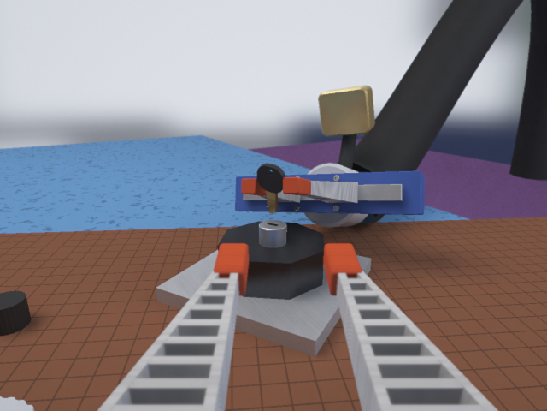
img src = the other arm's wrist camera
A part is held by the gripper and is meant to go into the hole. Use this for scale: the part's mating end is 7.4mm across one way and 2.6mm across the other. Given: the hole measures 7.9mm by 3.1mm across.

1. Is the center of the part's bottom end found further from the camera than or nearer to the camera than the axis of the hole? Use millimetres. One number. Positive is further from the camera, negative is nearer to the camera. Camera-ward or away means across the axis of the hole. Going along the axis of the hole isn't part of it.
1.5

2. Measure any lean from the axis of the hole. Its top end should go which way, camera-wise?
Away from the camera.

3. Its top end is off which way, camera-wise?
Toward the camera.

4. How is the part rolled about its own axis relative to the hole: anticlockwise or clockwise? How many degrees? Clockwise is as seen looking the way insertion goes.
Unclear from this view: somewhere between 26 deg clockwise and 17 deg anticlockwise. A closer look or another angle would help.
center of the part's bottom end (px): [271, 212]
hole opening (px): [272, 224]
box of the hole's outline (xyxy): [266, 222, 279, 226]
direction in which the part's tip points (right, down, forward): [0.01, 0.79, 0.62]
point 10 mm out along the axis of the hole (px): [272, 210]
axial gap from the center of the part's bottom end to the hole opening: 8.2 mm
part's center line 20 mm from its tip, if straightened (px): [272, 183]
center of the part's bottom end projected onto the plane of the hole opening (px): [271, 223]
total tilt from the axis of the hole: 20 deg
